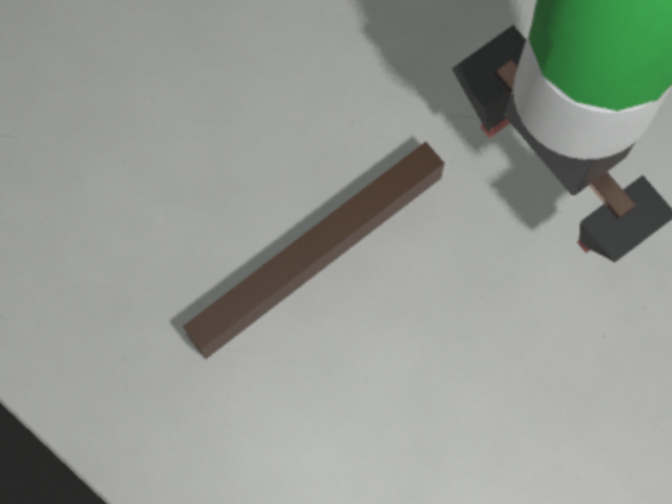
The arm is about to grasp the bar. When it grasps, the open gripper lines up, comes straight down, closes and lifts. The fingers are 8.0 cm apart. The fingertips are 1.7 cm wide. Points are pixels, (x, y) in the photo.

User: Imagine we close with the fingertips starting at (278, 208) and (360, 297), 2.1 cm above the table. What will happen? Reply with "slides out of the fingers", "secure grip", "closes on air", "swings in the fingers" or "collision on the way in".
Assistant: secure grip
